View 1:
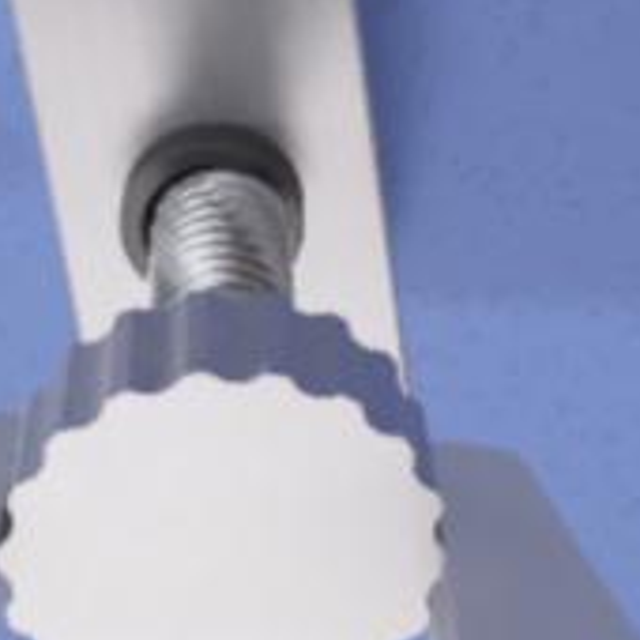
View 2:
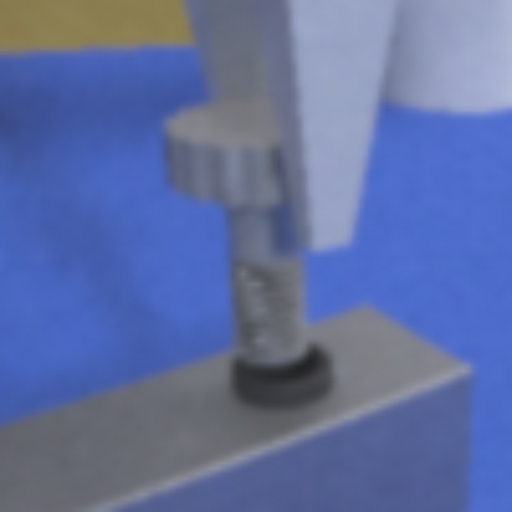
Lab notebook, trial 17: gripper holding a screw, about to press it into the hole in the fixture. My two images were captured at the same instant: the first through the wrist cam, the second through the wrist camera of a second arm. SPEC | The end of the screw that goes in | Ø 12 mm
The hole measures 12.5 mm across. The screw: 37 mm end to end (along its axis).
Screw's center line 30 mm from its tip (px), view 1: (223, 480)
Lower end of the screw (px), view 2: (270, 348)

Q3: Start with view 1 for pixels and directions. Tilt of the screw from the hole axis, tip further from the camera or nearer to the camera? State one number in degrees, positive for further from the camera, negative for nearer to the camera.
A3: -1.8

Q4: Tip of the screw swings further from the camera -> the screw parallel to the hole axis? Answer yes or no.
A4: Yes
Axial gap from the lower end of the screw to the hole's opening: 2 mm
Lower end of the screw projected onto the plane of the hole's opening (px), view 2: (270, 361)

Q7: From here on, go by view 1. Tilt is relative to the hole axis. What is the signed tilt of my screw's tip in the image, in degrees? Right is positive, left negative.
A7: -2.1°

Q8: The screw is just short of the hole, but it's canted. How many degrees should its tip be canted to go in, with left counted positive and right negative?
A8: -2.1°
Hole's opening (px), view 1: (211, 229)
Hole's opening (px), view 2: (281, 361)

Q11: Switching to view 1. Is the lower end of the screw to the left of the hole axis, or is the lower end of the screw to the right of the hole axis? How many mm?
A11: Right, 1 mm
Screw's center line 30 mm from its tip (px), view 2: (262, 167)

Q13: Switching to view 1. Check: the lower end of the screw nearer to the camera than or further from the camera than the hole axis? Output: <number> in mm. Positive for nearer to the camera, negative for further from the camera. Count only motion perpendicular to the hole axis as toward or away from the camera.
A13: 2
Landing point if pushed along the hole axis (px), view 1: (221, 213)
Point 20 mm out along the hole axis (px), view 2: (275, 246)
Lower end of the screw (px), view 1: (220, 228)
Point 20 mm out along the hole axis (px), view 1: (202, 373)

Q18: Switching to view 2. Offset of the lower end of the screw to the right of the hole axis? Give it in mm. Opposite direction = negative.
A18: -2

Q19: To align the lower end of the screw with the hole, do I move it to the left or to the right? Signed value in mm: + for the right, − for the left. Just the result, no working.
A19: 2
